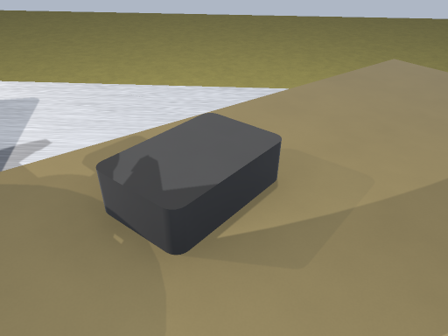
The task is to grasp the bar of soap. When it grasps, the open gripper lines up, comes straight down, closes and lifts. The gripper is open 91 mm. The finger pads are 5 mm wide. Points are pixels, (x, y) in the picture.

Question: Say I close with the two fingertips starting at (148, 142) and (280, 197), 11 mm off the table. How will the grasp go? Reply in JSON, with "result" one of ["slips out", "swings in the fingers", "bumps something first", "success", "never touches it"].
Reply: {"result": "success"}
